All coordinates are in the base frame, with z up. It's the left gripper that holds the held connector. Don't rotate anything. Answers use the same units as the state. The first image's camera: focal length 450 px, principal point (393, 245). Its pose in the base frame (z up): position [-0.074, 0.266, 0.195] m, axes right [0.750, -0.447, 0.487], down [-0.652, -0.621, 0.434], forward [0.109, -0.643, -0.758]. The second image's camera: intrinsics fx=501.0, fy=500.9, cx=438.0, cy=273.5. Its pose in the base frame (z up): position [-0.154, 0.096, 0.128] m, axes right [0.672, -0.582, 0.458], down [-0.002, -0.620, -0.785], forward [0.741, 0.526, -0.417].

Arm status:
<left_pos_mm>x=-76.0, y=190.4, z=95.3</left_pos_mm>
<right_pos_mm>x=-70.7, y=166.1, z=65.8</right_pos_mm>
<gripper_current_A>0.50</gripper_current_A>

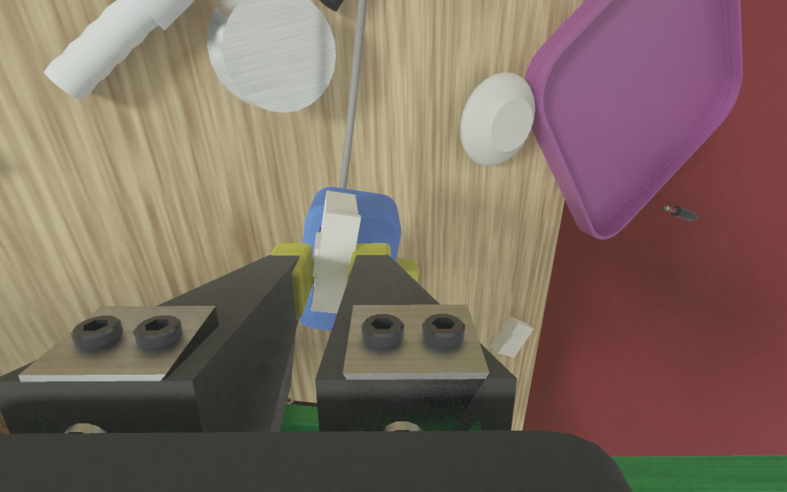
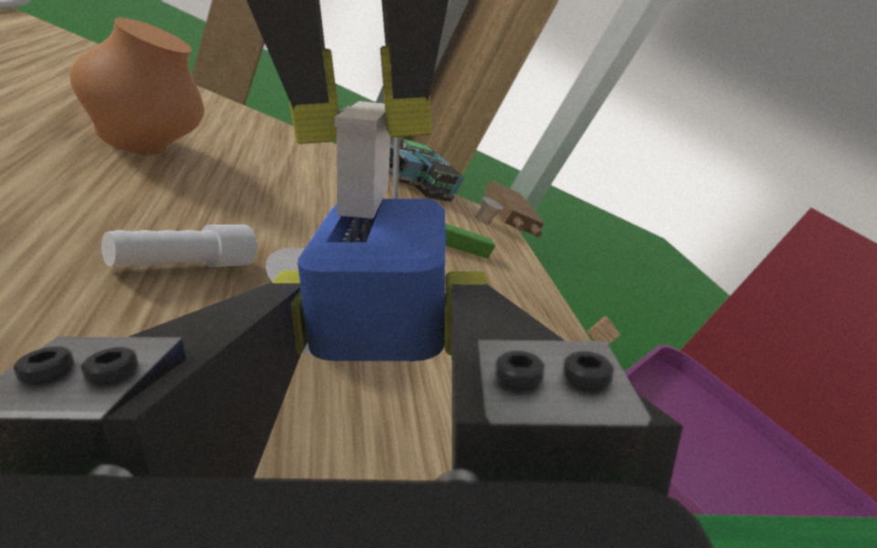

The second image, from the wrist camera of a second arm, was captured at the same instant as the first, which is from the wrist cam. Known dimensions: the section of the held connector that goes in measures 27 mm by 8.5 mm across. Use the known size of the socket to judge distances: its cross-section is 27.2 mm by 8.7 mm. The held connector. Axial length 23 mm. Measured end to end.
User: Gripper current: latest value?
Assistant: 0.50 A

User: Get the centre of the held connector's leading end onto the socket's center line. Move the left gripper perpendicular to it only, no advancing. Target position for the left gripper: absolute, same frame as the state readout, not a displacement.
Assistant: x=-84.8, y=181.5, z=95.6
